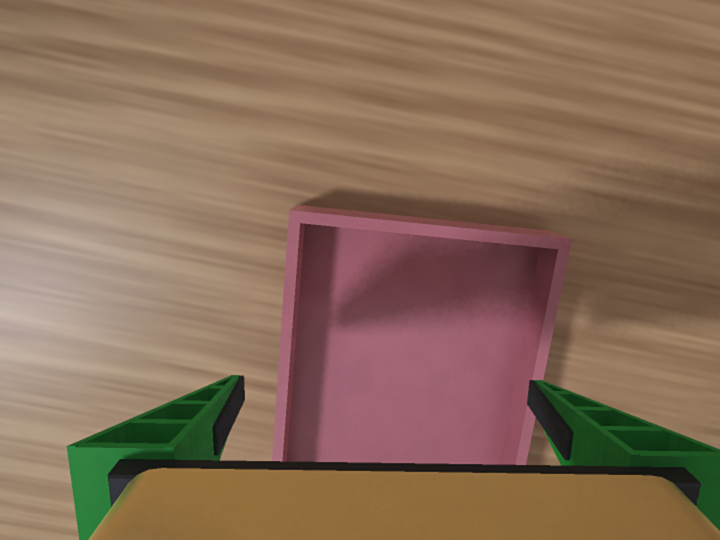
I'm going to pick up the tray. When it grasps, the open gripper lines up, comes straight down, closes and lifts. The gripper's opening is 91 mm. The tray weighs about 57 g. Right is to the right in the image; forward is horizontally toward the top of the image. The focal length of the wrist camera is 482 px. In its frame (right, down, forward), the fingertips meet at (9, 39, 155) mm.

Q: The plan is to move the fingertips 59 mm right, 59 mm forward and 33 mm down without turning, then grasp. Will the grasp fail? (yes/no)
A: yes

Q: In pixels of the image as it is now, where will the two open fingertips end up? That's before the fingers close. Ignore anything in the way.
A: (421, 194) and (672, 199)

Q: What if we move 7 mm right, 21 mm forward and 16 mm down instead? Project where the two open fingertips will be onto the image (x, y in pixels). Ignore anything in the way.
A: (273, 308) and (537, 312)
